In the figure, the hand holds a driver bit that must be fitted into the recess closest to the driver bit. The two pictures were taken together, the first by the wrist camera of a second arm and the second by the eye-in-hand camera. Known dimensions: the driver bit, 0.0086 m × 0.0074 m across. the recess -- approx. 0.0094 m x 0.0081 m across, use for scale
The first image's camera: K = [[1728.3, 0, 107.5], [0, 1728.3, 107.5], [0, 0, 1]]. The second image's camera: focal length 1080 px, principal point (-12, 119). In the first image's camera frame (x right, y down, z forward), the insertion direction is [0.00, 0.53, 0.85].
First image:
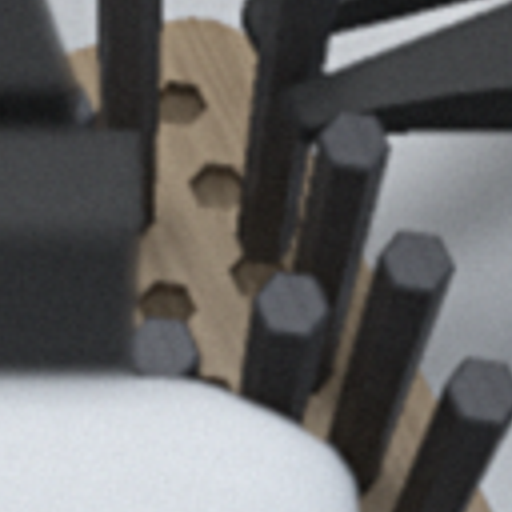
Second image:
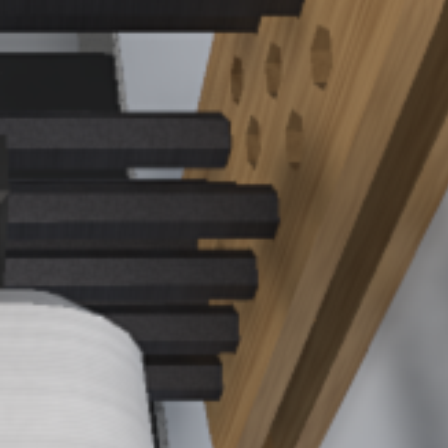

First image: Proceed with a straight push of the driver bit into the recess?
Yes. It's lined up and straight, so slide it straight in.
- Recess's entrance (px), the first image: (258, 274)
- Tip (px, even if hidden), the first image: (263, 243)
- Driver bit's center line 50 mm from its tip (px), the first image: (292, 49)
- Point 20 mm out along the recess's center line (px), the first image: (268, 210)
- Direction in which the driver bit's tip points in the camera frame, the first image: [0.01, 0.53, 0.85]
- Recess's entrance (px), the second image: (294, 140)
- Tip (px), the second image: (226, 139)
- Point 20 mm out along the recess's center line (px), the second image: (155, 140)
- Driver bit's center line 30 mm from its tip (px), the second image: (16, 139)
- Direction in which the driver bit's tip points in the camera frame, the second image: [1.00, 0.00, 0.03]
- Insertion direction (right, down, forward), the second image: [1.00, 0.00, 0.03]
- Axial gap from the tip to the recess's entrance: 0.0099 m
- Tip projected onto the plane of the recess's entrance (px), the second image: (294, 140)
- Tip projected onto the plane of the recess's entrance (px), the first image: (258, 273)
